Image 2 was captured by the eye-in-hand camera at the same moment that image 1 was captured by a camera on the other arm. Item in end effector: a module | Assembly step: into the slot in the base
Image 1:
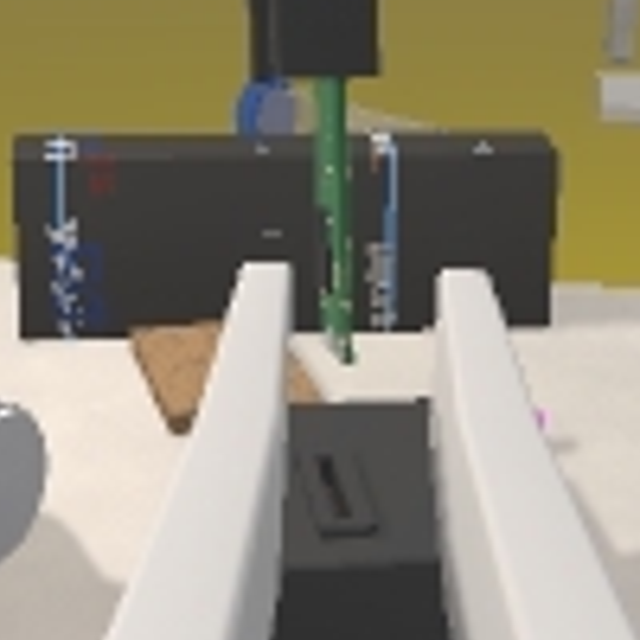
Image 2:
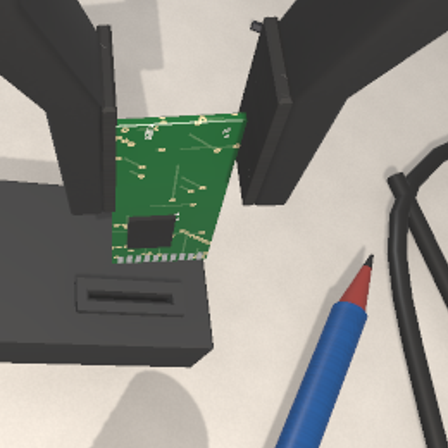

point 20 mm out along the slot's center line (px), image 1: x=336, y=372
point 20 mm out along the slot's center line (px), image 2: x=155, y=264
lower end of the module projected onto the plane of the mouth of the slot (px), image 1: x=334, y=484
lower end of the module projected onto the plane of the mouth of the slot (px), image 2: x=131, y=295
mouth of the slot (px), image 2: x=131, y=296
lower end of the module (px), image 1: x=337, y=355
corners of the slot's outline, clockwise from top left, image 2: x=88, y=289, x=172, y=293, x=173, y=303, x=89, y=299
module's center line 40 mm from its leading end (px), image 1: x=329, y=99
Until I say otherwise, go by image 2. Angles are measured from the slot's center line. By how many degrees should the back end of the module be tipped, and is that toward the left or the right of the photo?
15°, toward the right.
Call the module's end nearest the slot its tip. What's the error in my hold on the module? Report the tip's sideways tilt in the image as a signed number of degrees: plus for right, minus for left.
15°
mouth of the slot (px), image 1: x=334, y=485
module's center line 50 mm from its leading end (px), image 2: x=176, y=137
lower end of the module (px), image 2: x=158, y=258
